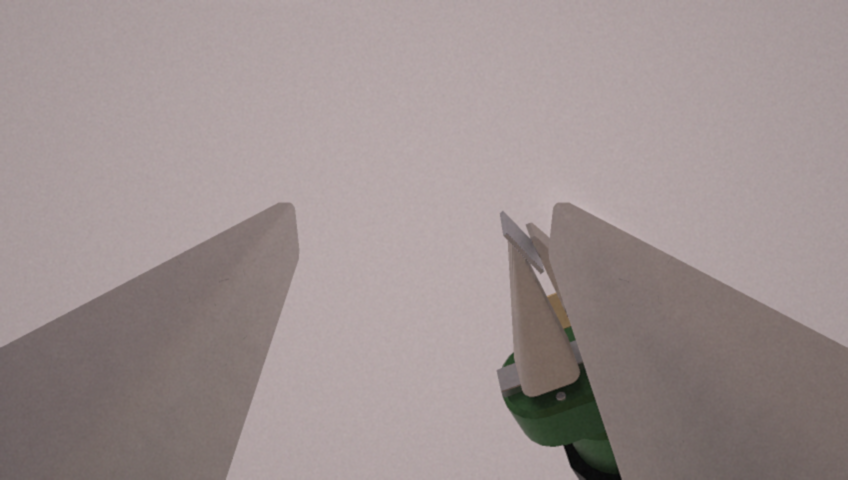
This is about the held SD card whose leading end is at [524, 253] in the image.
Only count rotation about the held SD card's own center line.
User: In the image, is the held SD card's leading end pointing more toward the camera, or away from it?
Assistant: toward
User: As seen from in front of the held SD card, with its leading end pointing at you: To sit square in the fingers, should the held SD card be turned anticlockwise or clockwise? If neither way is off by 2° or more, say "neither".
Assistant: clockwise
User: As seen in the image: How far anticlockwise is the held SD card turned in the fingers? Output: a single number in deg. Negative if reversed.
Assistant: +18
